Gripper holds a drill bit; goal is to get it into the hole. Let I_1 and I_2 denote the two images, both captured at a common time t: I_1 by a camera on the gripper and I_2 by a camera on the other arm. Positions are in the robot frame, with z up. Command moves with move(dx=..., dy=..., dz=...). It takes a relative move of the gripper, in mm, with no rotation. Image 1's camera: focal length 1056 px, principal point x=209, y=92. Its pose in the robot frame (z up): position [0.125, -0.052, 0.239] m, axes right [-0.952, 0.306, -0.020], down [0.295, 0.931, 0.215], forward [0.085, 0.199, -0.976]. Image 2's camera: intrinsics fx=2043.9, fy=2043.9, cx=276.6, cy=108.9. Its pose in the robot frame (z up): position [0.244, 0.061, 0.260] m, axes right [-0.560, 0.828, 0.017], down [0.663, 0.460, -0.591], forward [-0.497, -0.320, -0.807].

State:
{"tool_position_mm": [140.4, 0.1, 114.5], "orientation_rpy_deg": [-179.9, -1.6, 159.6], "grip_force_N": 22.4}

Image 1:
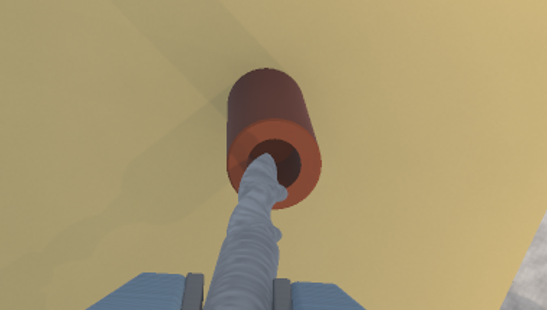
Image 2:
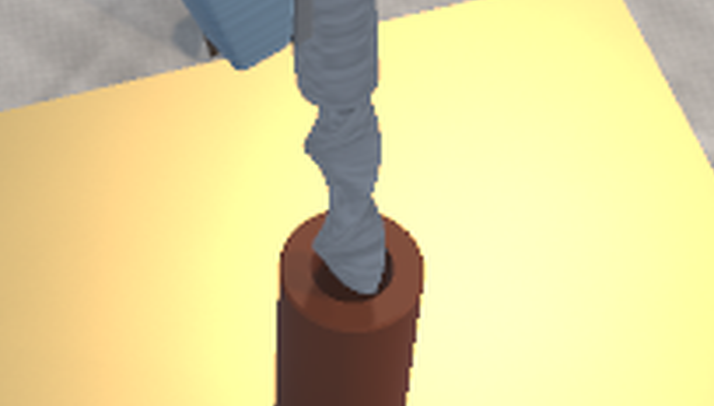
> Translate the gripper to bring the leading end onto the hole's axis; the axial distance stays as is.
move(dx=-1.7, dy=-0.7, dz=0.0)
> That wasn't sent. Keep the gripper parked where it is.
move(dx=0.0, dy=0.0, dz=0.0)
